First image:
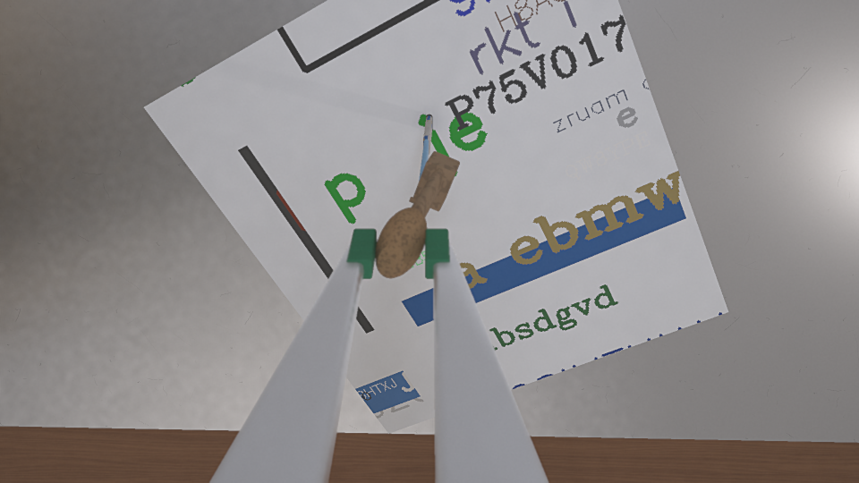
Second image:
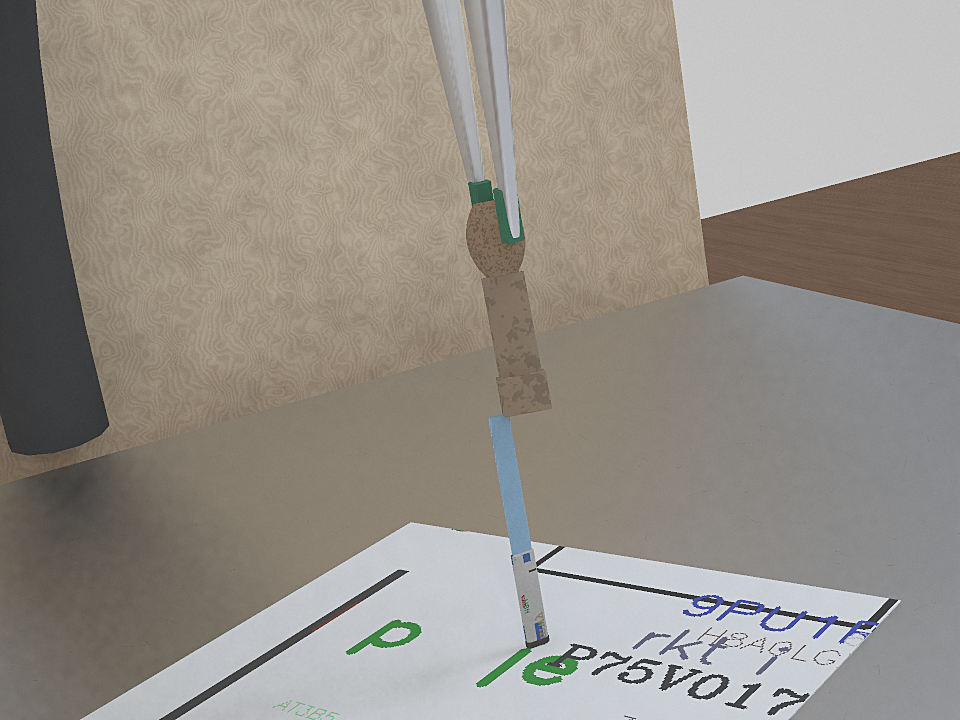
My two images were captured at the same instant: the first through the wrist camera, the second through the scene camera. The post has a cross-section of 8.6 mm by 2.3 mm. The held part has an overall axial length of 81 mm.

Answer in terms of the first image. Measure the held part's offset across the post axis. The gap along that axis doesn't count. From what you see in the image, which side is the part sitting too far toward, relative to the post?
The right

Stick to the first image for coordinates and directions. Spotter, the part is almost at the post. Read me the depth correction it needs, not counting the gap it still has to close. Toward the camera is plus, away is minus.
-9 mm

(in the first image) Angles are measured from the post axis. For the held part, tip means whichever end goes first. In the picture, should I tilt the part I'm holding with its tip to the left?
Yes

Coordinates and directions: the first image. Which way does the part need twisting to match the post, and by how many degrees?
Counterclockwise, 19°

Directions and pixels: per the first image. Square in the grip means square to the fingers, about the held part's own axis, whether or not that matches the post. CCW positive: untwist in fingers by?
+20°

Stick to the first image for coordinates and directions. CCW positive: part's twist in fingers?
-20°

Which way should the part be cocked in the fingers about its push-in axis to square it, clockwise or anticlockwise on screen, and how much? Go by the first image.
anticlockwise, 20°

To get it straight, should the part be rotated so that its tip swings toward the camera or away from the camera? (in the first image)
Toward the camera

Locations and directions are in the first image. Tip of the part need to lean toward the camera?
Yes
